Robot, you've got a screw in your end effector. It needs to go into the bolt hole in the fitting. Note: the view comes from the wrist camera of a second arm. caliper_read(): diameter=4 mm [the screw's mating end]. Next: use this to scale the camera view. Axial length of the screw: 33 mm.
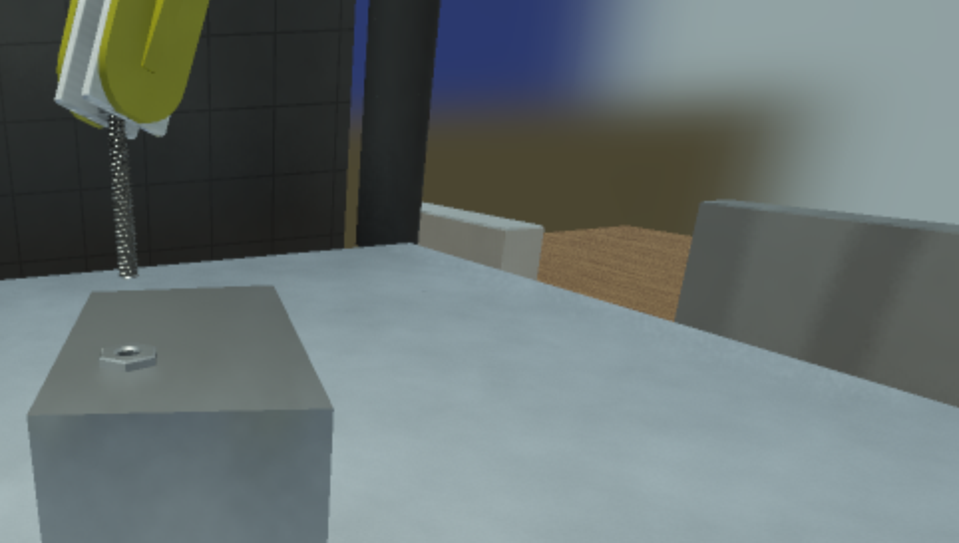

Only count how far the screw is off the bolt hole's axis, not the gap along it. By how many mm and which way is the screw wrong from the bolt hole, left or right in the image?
1.1 mm right
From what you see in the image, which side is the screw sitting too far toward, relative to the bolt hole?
The right
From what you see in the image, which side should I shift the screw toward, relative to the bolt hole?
The left
